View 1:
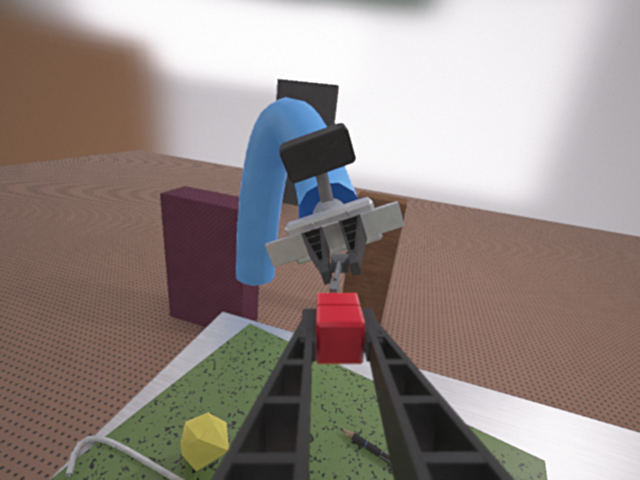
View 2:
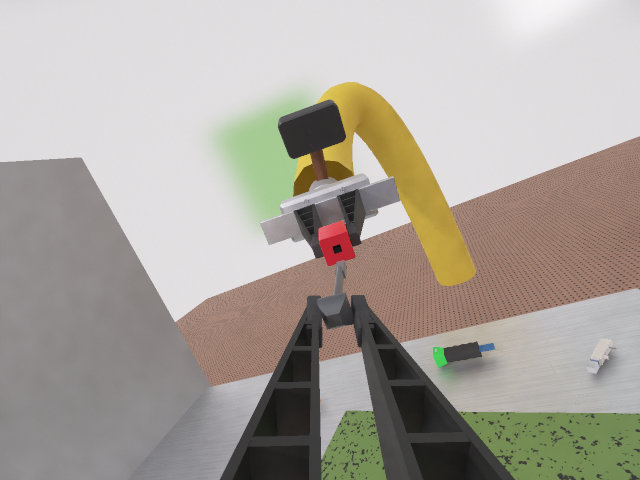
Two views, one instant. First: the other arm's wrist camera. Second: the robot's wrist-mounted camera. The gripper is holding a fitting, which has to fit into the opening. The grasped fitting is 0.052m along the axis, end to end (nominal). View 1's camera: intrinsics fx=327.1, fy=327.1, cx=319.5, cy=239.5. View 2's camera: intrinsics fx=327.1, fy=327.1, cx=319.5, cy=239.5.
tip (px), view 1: [333, 292]
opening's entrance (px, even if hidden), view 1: [336, 311]
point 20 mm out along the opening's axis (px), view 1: [334, 292]
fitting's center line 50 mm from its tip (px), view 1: [340, 261]
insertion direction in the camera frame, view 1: [0.00, 0.26, -0.97]
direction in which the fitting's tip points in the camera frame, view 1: [-0.13, 0.26, -0.96]
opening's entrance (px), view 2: [337, 249]
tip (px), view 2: [341, 264]
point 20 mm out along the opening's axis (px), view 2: [339, 261]
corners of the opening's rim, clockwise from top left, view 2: [332, 246], [340, 244], [342, 251], [334, 254]
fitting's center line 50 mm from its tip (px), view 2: [335, 317]
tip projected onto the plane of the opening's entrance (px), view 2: [338, 250]
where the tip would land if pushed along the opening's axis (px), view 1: [335, 313]
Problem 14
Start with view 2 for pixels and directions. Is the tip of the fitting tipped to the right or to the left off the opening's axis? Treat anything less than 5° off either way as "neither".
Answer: right
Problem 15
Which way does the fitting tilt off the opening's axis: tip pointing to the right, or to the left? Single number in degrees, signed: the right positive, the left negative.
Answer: 8
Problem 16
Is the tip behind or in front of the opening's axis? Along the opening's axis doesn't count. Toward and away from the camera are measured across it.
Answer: behind
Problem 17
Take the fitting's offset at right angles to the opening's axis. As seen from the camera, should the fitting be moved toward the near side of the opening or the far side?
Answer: near
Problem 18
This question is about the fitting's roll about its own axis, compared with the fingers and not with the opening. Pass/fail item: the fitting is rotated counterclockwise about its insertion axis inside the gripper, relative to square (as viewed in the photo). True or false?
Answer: True
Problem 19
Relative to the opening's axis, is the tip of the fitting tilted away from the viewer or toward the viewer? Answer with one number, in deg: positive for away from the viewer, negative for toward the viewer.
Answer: -1
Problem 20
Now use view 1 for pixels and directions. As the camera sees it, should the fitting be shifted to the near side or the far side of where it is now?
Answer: the near side
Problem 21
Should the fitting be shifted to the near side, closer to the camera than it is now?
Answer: Yes
